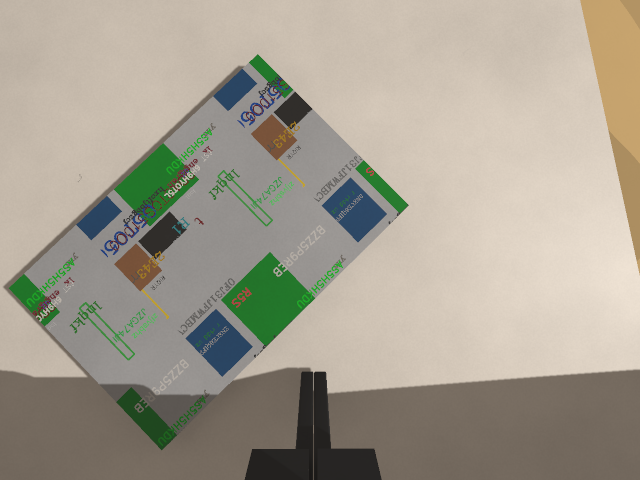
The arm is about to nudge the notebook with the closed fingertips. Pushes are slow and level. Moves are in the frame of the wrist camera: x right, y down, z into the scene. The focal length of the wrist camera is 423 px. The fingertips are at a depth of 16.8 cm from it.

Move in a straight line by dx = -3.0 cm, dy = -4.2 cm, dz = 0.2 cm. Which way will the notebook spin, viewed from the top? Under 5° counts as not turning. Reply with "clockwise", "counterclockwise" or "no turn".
no turn

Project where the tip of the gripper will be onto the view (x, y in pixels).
(238, 285)
